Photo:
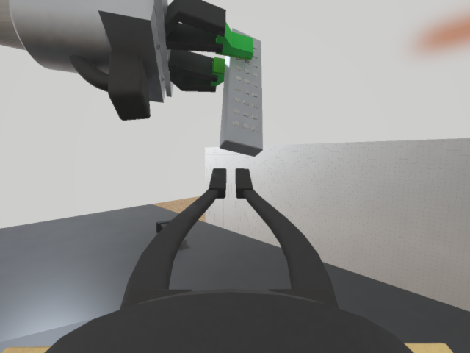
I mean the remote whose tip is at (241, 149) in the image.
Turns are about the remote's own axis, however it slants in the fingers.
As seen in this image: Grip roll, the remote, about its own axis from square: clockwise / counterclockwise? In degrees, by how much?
Clockwise, 12°
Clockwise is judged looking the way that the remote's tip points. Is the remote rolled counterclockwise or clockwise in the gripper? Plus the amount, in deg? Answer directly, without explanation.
Counterclockwise, 12°
